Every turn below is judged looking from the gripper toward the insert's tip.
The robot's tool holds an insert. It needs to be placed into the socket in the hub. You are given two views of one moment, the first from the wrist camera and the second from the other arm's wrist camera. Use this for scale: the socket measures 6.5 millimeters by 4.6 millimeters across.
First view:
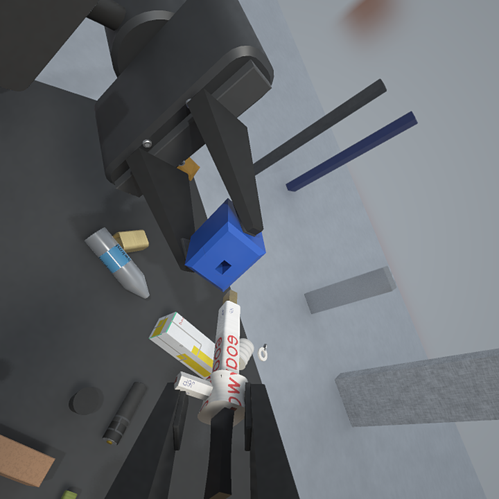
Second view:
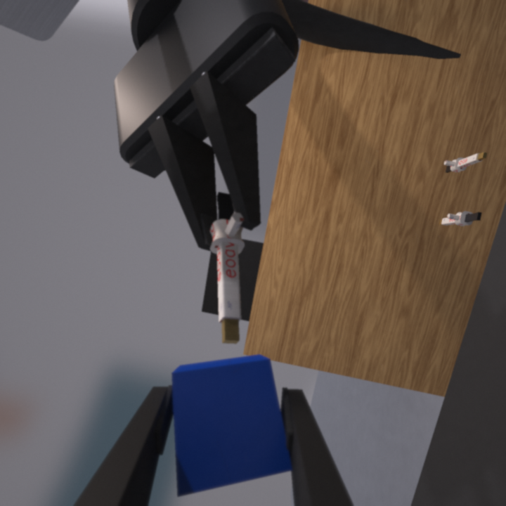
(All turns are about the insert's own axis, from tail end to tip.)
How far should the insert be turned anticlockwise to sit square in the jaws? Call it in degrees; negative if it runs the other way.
30
